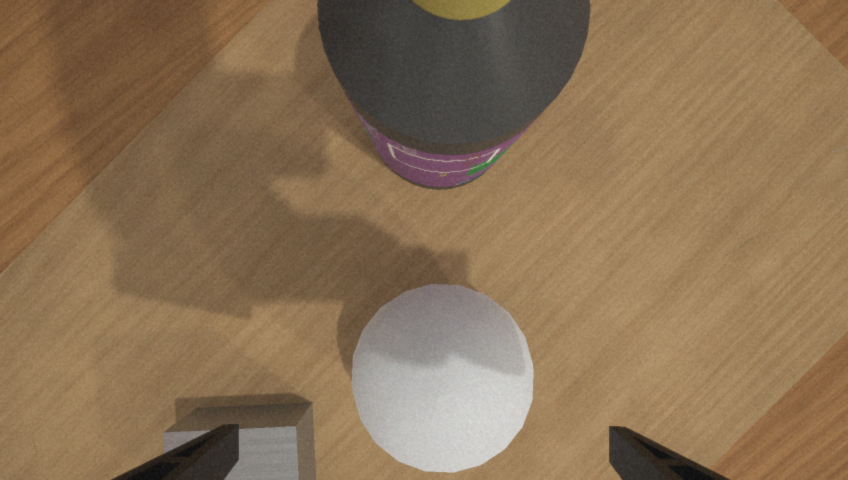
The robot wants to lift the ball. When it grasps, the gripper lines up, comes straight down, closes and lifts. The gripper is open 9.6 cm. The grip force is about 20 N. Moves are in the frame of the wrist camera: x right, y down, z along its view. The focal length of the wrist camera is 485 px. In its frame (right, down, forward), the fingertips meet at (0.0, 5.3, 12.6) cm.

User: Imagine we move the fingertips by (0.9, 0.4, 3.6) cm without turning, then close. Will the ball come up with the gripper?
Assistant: No

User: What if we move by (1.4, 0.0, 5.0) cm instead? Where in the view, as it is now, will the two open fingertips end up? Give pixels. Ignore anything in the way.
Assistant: (331, 384) and (596, 386)

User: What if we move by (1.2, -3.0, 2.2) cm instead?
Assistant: (306, 314) and (621, 315)

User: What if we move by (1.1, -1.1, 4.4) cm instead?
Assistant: (319, 359) and (593, 360)

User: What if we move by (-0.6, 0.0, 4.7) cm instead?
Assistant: (272, 387) and (541, 388)
